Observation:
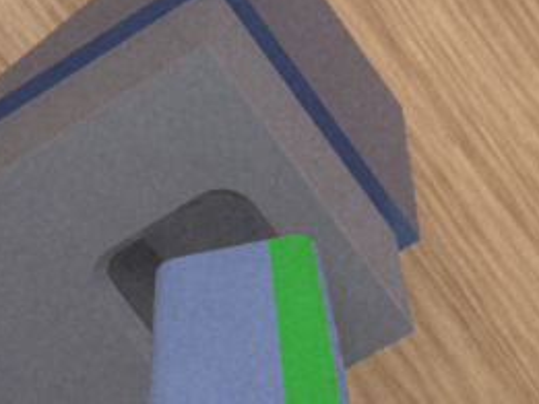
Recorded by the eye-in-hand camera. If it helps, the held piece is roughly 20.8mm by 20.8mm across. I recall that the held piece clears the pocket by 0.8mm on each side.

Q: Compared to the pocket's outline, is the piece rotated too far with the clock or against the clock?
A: with
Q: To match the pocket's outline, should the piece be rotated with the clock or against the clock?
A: against
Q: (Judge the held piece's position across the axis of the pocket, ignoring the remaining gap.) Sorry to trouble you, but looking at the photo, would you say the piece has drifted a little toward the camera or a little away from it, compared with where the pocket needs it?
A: toward
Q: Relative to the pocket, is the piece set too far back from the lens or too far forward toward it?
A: Too far forward toward the lens, 5 mm.
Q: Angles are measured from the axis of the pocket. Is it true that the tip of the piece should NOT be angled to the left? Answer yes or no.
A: yes
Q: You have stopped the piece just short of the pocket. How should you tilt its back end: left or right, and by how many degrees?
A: Left, 4°
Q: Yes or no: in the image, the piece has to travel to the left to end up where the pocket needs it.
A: Yes
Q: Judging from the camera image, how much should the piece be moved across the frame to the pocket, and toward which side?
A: 5 mm toward the left
